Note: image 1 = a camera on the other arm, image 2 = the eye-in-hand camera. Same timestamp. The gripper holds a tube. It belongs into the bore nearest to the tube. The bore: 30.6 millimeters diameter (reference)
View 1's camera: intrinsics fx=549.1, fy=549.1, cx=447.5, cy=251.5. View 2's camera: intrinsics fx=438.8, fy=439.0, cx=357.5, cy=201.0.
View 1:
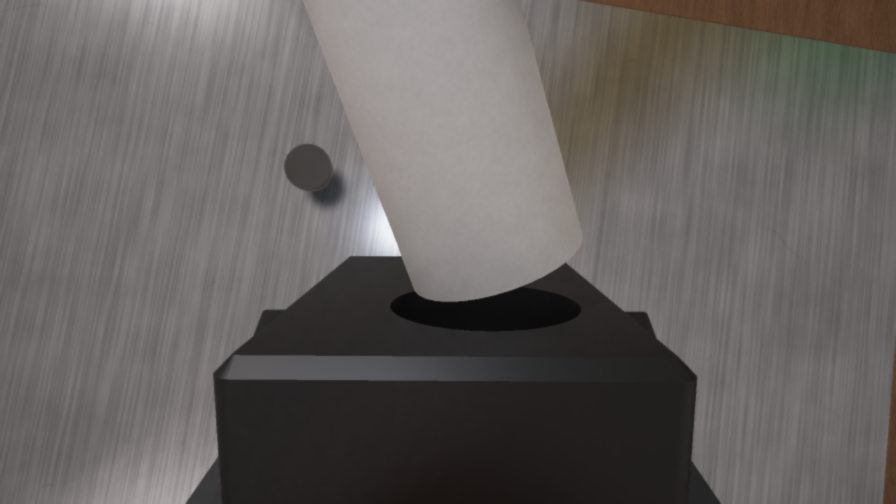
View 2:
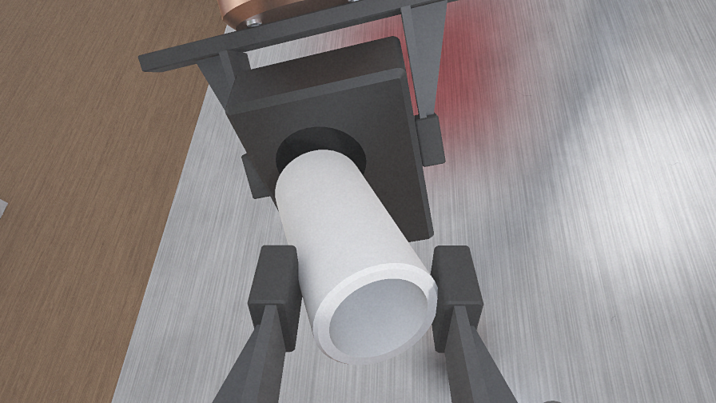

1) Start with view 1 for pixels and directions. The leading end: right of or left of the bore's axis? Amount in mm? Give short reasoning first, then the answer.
Leading end at (495, 257), bore at (484, 304)
Gap along the axis ≈ 6.8 mm
Pushed straight in, it lands at (494, 295)
Its miss has a component of 10.2 px right
Scale that way ≈ 5.98 px/mm
Offset = 10.2 / 5.98 = 1.7 mm
Answer: Right, 1.7 mm
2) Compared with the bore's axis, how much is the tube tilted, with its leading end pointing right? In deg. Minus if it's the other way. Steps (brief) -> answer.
Leading end at (495, 257)
30 mm back along its center line: (439, 83)
If it were straight, that would be at (498, 75)
The difference has a component of 57.5 px left
At about 6.3 px/mm, that's 57.5 / 6.3 = 9.1 mm
Its tail end leans asin(9.1 / 30) = 18° that way, so its leading end points right
Answer: 18
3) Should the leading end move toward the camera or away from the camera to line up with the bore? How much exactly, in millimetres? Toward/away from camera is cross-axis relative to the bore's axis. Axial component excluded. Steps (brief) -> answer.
View 1: leading end at (495, 257), bore at (484, 304)
View 2: leading end at (319, 190), bore at (321, 163)
Let g be the gap along the axis, d the offset away from view 1's camera, and s the offset to the right in view 1
s ≈ 1.7 mm
In view 1 it looks 8.0 mm out along the axis: 0.97 g + 0.24 d = 8.0
In view 2 it looks 9.2 mm out along the axis: 0.66 g + 0.73 d + 0.2 s = 9.2
Solving: g = 6.8 mm, d = 6.0 mm
Answer: Toward, 6.0 mm
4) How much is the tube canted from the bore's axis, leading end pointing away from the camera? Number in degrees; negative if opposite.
13
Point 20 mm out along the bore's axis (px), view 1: (486, 179)
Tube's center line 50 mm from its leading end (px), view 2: (363, 285)
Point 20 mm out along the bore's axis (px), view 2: (319, 206)
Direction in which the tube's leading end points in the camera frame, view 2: [-0.29, -0.49, 0.83]
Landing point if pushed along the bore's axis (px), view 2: (320, 177)
